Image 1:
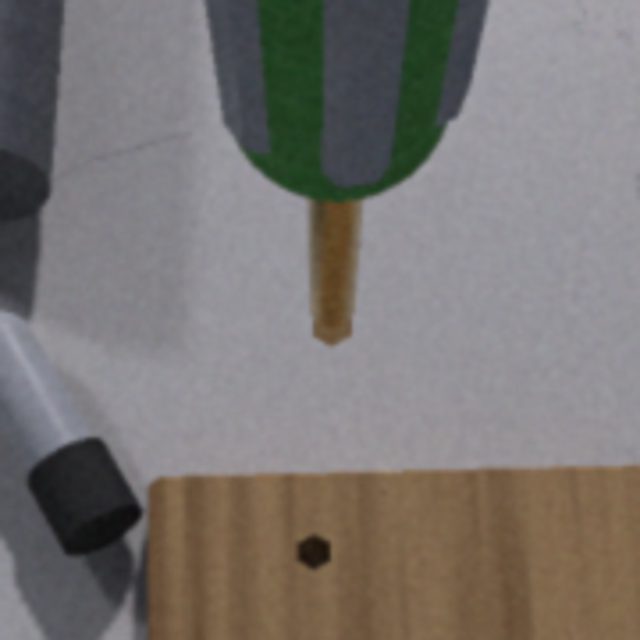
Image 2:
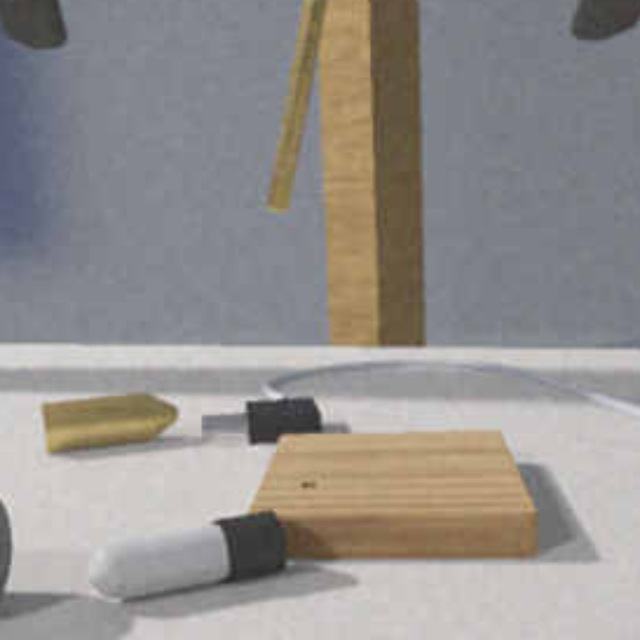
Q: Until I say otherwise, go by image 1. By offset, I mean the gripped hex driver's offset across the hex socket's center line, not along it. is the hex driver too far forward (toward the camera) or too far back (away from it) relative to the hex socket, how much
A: too far back, 4.5 mm

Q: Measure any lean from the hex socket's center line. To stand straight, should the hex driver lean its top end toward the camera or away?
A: away

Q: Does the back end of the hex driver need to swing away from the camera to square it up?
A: Yes

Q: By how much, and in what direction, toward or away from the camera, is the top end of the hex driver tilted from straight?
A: 14° toward the camera
